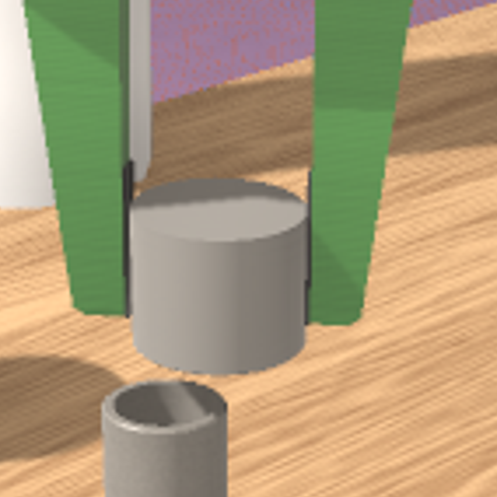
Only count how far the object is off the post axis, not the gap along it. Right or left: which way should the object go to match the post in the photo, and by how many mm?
Left, 6.8 mm
